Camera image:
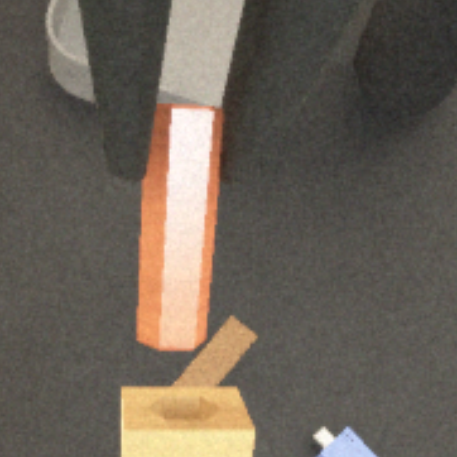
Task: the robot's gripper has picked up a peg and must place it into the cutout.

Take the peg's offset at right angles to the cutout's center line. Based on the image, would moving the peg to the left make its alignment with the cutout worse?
Yes
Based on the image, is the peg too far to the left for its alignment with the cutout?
Yes
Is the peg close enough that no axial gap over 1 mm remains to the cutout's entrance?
No
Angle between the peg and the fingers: 37°
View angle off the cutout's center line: 69°
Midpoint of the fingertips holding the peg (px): (180, 160)
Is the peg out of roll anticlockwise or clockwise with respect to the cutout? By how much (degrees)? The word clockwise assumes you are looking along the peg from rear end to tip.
6° anticlockwise
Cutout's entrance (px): (184, 407)
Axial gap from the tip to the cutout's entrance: 11 mm
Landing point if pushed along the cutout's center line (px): (168, 407)
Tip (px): (171, 342)
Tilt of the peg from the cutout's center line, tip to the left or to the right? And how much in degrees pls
1° left
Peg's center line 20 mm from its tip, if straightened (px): (176, 197)
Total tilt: 3°
